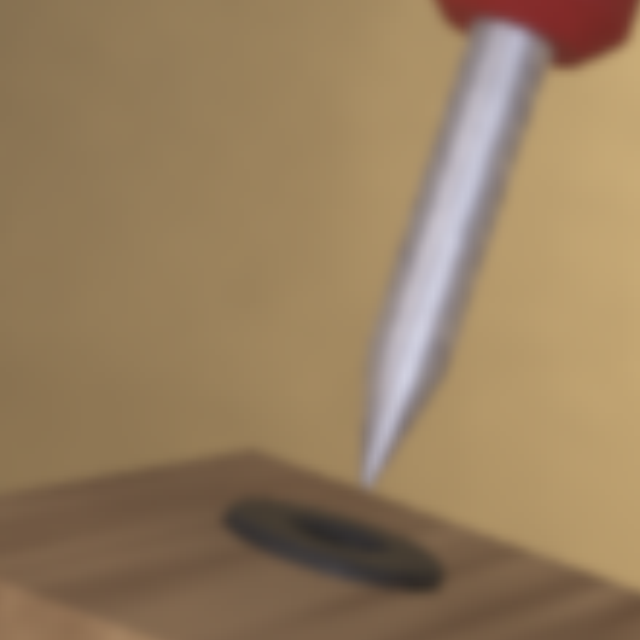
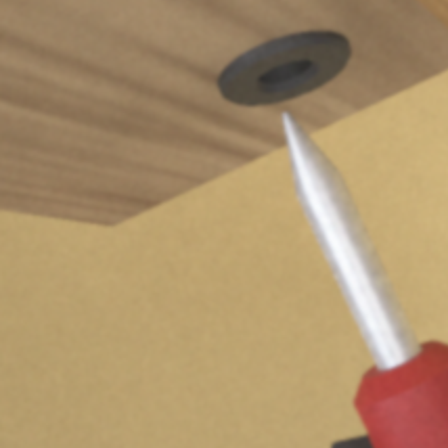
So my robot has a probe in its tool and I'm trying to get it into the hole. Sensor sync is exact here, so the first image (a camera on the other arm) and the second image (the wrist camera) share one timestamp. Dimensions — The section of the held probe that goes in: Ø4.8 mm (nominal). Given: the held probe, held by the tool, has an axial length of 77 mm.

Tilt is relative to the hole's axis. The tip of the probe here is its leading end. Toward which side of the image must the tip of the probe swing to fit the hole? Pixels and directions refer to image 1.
Right
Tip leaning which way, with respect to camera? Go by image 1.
Toward the camera.
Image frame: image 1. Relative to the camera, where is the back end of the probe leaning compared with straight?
Away from the camera
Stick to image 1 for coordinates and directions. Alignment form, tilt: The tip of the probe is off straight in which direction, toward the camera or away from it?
The tip is off straight by 16° toward the camera.
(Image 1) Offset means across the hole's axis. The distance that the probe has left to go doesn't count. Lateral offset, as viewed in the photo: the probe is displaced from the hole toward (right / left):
Right
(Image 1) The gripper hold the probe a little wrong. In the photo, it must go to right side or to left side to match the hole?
Left side
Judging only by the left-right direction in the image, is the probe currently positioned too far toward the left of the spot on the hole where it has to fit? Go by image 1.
No
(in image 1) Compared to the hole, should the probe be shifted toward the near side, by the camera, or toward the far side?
Toward the far side, 1.0 mm.
